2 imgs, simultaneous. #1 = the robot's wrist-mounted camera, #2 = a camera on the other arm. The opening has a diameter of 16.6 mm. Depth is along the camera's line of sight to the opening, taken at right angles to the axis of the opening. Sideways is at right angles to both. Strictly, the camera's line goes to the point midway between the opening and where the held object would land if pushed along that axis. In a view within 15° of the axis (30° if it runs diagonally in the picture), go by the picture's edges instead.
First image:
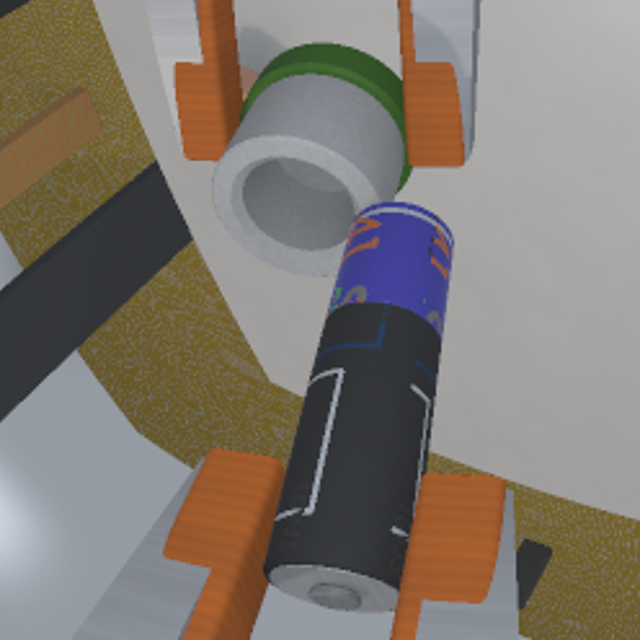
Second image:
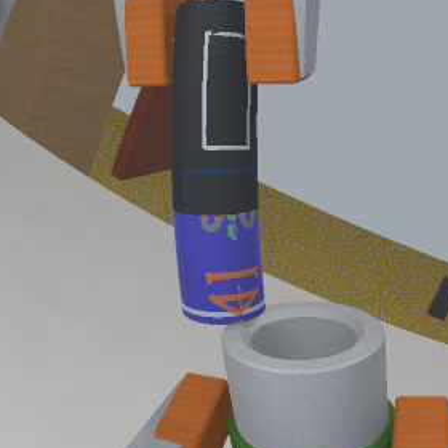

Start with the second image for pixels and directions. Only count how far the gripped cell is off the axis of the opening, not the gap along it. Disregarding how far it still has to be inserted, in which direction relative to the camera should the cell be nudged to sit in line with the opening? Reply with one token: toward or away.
toward
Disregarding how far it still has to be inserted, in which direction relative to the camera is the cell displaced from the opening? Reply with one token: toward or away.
away
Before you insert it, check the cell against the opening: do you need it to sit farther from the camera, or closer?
Closer
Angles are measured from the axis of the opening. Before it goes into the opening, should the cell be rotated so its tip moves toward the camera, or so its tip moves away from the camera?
It should be rotated so its tip moves away from the camera.
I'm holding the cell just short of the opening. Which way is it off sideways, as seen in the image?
Left.
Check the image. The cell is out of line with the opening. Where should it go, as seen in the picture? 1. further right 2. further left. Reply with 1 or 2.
1
